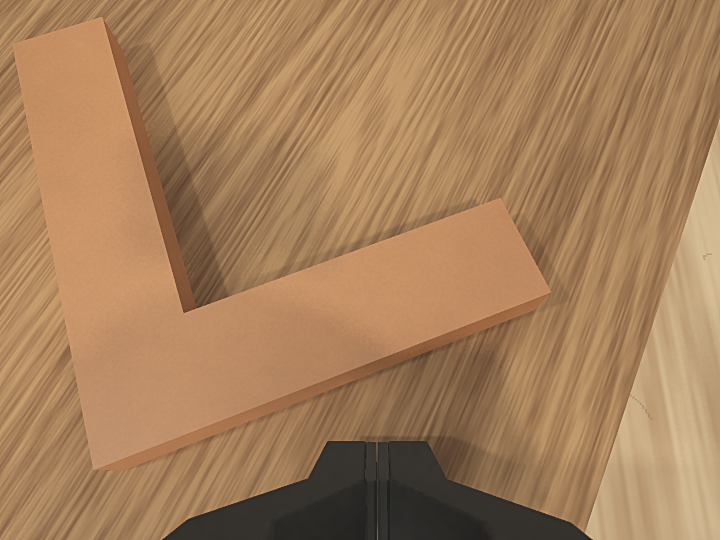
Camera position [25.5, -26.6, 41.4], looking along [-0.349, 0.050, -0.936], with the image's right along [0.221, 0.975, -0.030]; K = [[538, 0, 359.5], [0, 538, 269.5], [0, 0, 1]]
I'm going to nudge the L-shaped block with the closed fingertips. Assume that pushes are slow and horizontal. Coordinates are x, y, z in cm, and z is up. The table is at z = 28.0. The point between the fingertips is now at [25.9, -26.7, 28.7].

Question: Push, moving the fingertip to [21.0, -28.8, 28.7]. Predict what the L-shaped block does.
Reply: It slides along with almost no turn.

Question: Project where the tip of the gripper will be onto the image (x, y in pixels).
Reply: [248, 305]

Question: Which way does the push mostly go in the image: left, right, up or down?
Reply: up

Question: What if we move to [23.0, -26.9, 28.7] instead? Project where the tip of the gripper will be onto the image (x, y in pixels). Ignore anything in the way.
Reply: [341, 363]

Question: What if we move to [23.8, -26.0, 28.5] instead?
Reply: [384, 392]

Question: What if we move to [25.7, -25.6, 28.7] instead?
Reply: [424, 469]

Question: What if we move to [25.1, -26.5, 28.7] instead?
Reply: [376, 452]
